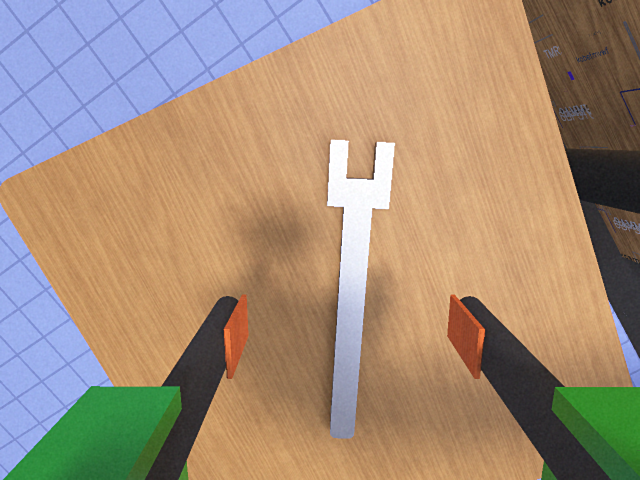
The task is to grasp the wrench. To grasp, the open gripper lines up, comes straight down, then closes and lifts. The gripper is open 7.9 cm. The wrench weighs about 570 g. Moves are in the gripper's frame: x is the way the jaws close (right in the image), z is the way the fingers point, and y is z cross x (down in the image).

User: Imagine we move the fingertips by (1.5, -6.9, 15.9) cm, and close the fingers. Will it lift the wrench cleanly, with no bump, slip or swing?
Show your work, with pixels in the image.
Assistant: Open fingertips: (303, 137) and (411, 137)
Their height above the table: 0.6 cm
Way in: clear.
The fingers overlap it by 0.6 cm from their tips.
Width at the pads: 4.5 cm
Once gripped, the pads press on it head-on.
Weight: about 570 g
Center of mass: (351, 287), 11.1 cm horizontally from the middle of where it's gripped
That's more twist than the pads can resist.
Answer: No.

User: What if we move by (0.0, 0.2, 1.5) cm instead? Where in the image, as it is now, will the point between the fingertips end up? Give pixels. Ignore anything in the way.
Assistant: (345, 305)

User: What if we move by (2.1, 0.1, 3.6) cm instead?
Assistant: (387, 285)
